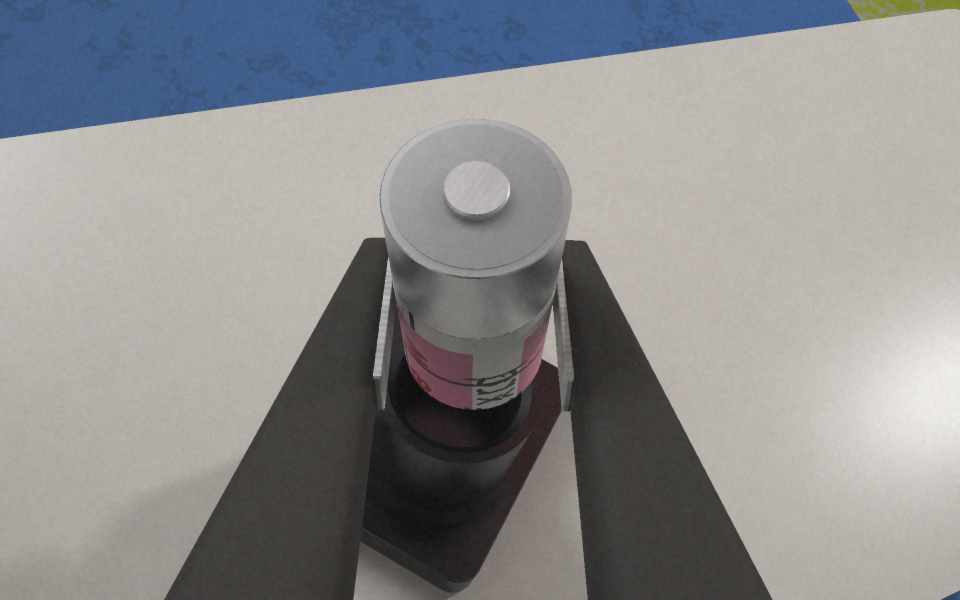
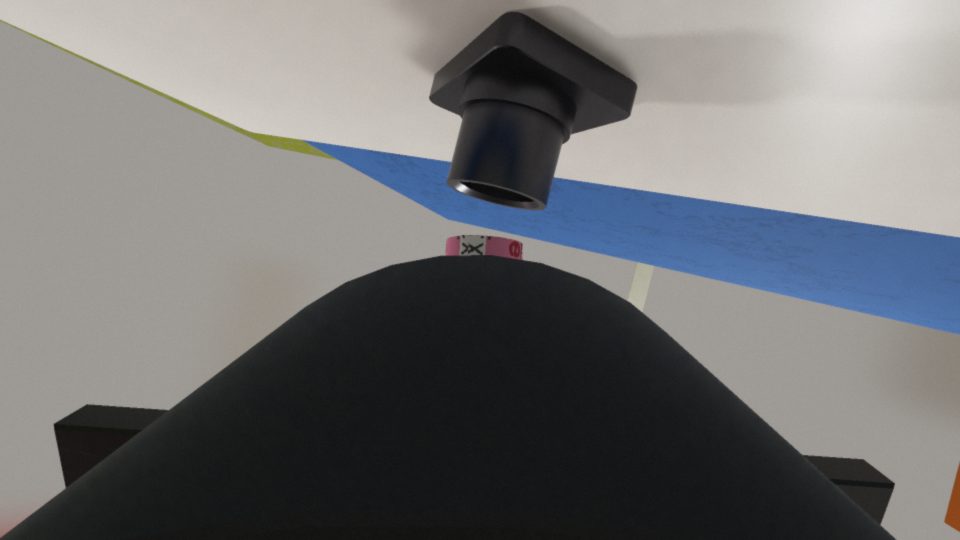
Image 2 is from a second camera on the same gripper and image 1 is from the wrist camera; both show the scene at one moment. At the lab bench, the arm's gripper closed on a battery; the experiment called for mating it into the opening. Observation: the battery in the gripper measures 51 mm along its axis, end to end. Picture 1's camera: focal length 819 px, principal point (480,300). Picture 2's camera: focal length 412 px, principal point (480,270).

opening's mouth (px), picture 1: (460,382)
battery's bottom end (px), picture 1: (474,344)
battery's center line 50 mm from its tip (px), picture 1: (476,193)
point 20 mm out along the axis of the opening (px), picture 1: (478,334)
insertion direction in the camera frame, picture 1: [-0.19, 0.53, 0.83]
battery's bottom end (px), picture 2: (484,241)
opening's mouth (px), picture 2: (496,196)
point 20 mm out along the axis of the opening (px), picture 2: (481,253)
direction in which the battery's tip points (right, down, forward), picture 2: [0.07, -0.99, 0.09]
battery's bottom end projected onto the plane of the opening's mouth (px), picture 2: (496,196)
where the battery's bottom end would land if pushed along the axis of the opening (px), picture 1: (460,382)
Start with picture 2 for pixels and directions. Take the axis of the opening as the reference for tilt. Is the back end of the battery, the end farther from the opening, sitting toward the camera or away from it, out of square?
Toward the camera
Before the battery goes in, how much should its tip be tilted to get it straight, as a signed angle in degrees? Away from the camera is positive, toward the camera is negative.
-6°
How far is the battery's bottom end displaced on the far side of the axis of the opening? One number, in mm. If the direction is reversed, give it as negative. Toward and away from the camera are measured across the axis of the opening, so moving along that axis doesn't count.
0.1
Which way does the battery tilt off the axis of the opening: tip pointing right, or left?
left
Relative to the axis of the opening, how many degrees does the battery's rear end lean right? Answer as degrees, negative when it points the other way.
10
